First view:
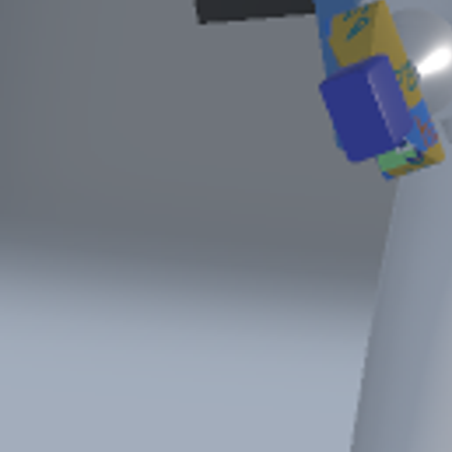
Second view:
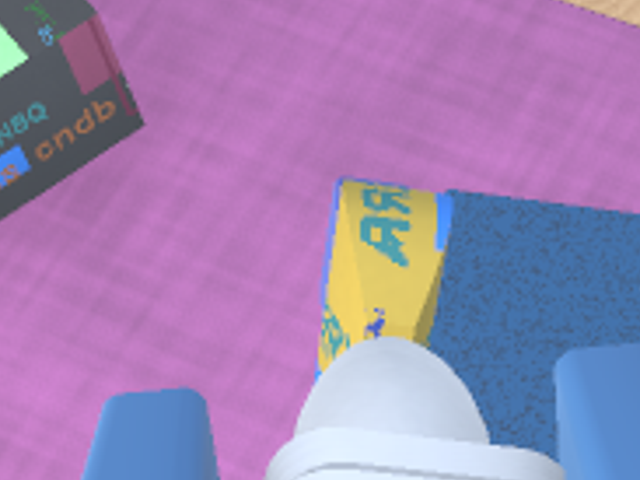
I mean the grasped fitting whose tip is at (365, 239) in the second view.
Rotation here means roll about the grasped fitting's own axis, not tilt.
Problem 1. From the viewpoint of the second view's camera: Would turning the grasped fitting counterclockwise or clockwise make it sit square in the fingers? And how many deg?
14 degrees counterclockwise
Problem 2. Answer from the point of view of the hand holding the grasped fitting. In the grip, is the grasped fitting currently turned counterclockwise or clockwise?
Clockwise
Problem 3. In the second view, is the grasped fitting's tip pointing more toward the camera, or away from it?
Away
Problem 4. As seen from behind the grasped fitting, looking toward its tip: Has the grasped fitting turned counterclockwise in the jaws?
No
